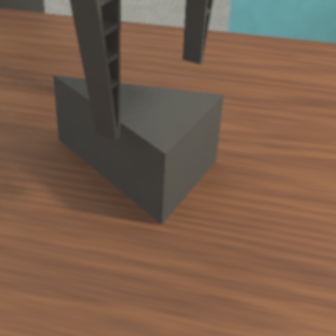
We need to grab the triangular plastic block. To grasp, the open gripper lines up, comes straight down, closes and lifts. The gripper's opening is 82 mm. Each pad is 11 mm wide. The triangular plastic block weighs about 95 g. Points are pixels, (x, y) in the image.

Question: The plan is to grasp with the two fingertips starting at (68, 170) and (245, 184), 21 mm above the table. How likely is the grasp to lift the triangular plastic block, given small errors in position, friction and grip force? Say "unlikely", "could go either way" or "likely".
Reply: could go either way
